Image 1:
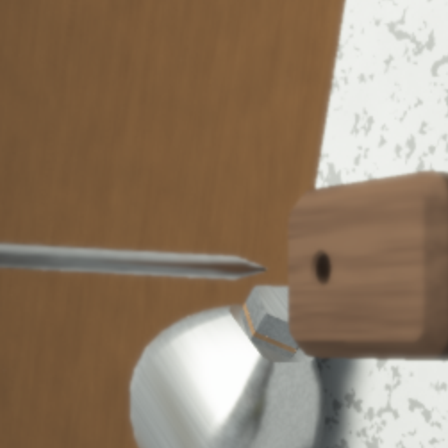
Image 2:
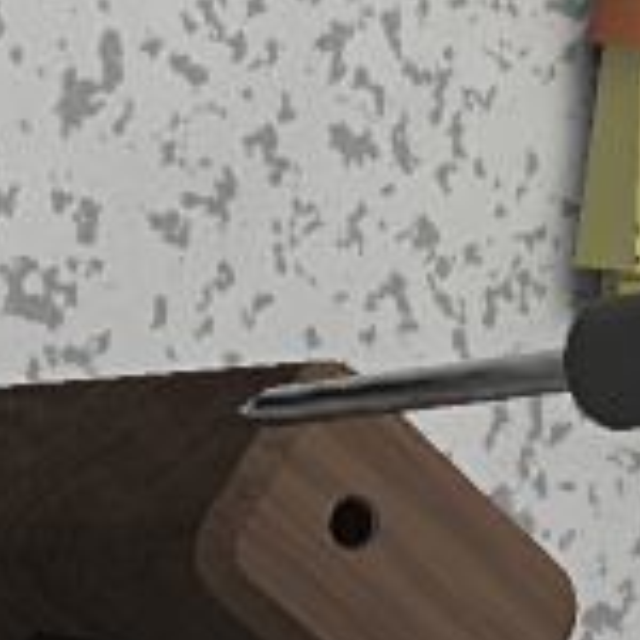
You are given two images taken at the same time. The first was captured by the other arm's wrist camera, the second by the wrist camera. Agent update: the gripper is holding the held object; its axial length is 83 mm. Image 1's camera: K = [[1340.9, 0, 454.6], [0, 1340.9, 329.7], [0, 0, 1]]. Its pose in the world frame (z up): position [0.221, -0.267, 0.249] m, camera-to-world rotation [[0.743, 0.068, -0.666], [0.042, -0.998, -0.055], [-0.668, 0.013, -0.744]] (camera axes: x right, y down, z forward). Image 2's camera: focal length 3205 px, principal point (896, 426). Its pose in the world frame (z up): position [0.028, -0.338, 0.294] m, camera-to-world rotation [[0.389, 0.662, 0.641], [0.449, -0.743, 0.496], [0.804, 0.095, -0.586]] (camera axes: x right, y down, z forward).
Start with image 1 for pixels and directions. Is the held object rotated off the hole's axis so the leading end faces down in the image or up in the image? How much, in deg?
down, 1 degree

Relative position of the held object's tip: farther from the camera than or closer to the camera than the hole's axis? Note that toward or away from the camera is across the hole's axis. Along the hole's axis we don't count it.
farther

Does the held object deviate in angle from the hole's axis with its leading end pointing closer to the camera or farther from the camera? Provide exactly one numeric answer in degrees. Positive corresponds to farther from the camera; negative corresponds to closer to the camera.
-2
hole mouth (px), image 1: (320, 269)
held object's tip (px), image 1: (266, 269)
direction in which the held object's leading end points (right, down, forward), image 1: [0.82, 0.02, 0.58]
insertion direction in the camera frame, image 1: [0.80, 0.00, 0.60]
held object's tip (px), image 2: (240, 412)
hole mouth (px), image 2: (355, 525)
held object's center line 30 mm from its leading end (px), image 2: (605, 364)
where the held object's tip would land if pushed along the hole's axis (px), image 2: (239, 412)
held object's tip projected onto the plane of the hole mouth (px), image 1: (267, 269)

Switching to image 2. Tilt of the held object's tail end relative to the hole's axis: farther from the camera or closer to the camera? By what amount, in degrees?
closer, 1 degree
